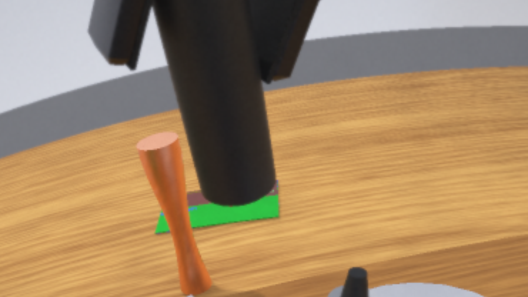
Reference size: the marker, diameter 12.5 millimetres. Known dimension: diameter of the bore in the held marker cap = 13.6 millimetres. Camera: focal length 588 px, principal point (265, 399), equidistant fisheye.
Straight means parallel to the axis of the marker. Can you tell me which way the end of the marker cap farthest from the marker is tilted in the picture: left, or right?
Left
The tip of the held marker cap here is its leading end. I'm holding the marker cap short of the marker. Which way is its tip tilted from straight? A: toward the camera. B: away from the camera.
B
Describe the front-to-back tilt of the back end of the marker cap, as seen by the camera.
Leaning toward the camera
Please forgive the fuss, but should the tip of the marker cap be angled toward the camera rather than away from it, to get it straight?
Yes
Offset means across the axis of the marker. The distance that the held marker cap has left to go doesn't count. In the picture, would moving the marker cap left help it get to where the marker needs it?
No
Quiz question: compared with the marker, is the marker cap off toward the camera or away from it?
Away from it
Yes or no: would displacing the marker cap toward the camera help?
Yes
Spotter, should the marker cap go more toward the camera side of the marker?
Yes
